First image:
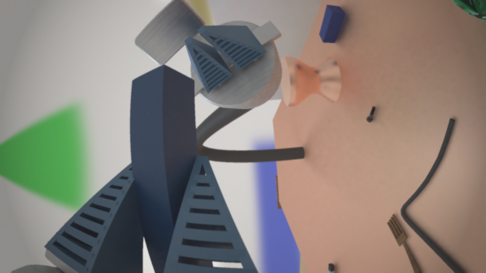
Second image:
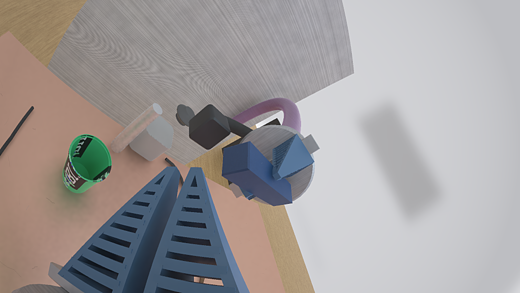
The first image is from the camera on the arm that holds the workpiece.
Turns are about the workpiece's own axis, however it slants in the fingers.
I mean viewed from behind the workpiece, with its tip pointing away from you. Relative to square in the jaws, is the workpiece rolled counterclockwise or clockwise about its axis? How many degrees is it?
18° counterclockwise
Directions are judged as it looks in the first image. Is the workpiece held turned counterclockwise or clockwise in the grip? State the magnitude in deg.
18° counterclockwise
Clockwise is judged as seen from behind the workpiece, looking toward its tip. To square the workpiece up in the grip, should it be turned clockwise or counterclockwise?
Clockwise
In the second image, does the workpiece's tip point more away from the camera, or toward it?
Toward
